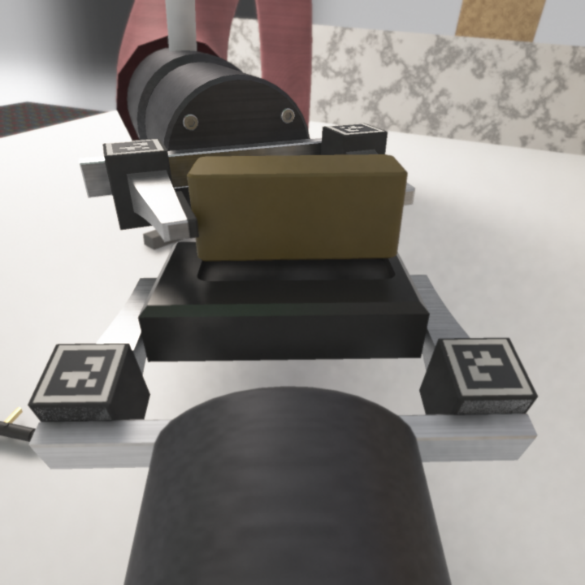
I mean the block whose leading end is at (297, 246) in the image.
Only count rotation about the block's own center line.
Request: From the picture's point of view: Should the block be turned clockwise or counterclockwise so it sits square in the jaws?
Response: Counterclockwise
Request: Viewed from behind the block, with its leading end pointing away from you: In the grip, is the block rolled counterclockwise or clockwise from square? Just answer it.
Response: Clockwise
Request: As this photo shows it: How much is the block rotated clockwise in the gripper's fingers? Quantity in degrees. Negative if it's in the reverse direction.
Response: 20
